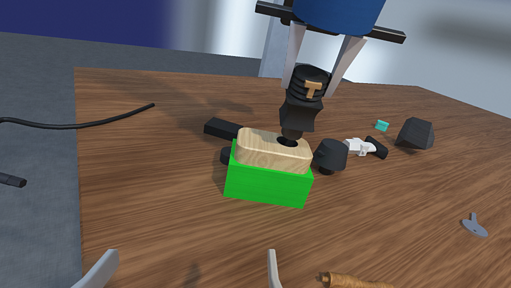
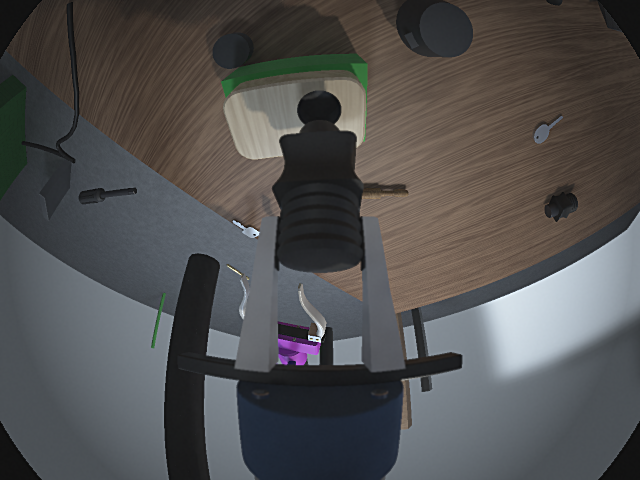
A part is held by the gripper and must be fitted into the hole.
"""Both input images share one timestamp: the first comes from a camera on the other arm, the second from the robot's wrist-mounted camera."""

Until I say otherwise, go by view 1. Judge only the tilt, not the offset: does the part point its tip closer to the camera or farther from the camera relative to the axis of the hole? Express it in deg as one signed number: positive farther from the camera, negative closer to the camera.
12
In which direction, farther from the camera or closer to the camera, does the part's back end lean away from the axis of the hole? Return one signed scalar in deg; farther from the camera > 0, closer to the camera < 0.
-12
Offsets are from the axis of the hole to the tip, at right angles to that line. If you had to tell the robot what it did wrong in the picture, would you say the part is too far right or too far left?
I'd say it's too far right.
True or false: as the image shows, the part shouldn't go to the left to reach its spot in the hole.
False
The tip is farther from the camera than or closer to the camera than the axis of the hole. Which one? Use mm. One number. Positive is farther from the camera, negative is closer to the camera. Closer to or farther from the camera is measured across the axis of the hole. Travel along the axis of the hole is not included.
-8.4
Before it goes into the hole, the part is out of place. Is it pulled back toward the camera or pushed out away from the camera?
Pulled back
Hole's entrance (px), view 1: (287, 141)
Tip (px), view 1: (291, 133)
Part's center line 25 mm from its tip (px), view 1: (298, 112)
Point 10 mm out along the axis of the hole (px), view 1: (289, 133)
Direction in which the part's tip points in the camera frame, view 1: [-0.17, 0.74, 0.65]
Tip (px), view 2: (319, 135)
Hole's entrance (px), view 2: (319, 110)
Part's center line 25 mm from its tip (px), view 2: (319, 172)
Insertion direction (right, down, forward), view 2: [-0.01, -0.82, 0.57]
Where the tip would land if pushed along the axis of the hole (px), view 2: (319, 124)
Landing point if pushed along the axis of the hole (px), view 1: (287, 145)
